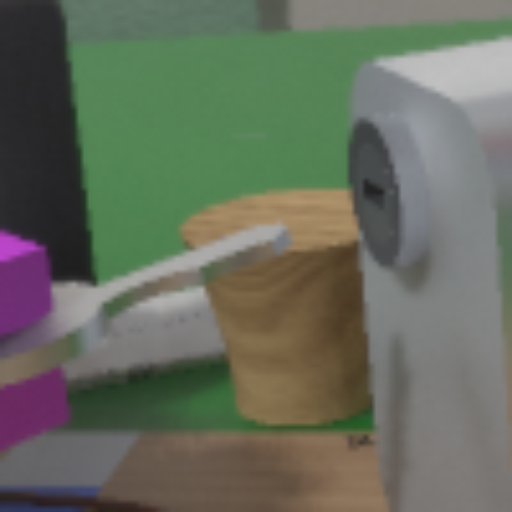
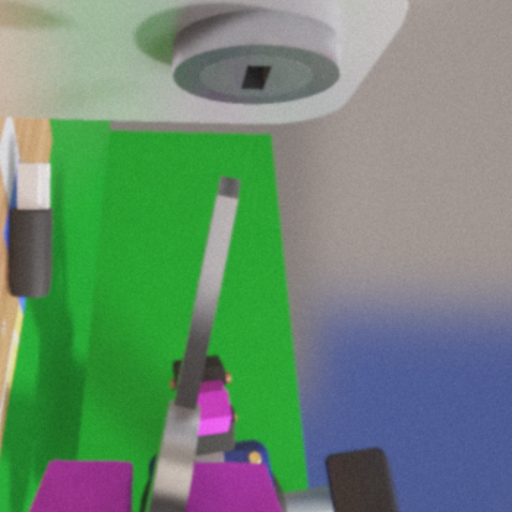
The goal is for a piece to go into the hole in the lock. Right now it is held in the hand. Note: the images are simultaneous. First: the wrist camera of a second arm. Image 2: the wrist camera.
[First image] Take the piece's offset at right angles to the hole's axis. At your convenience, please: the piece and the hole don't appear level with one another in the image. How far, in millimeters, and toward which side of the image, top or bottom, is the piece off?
Toward the bottom, 3.1 mm
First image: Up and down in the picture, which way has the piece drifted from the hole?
Down
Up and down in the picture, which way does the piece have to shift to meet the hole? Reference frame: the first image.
Up
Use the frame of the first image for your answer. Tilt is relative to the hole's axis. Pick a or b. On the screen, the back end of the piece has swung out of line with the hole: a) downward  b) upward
a
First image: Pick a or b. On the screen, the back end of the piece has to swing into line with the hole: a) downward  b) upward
b
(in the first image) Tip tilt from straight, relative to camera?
4° toward the camera.
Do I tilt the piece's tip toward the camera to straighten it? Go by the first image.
No.
